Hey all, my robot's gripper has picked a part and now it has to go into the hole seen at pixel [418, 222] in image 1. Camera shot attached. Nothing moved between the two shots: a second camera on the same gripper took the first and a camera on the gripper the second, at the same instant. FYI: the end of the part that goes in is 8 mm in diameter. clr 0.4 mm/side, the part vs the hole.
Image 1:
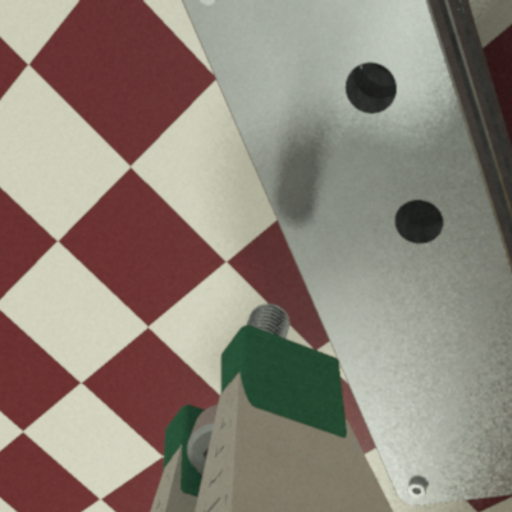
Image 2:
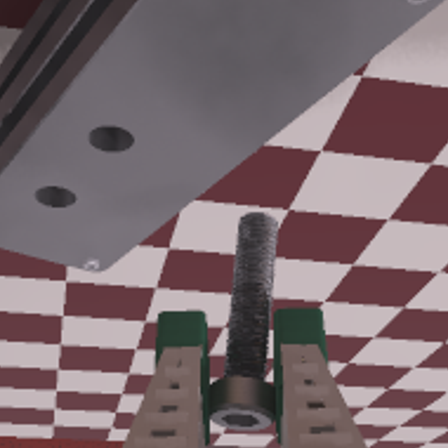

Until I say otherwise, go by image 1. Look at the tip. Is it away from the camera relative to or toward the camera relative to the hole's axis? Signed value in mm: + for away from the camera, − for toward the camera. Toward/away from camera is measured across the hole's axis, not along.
25
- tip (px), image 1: (269, 320)
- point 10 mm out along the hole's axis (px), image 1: (410, 248)
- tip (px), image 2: (258, 222)
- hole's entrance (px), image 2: (111, 139)
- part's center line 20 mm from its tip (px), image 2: (250, 311)
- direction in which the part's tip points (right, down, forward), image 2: [0.09, -0.90, 0.43]
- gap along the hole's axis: 12 mm
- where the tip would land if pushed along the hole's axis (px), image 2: (257, 170)
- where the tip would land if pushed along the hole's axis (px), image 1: (285, 288)
